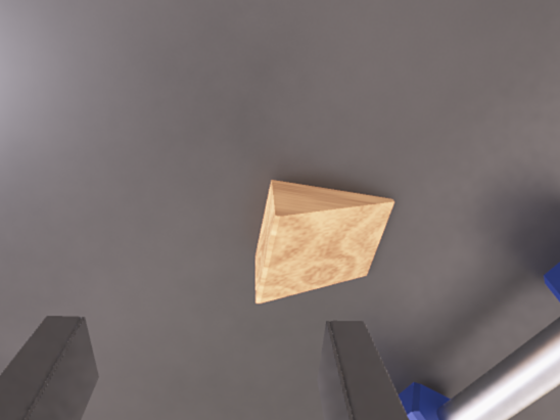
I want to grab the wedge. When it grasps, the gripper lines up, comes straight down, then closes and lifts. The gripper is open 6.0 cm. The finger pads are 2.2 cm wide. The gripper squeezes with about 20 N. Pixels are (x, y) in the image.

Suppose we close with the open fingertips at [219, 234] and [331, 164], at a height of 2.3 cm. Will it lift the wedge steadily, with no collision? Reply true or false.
false
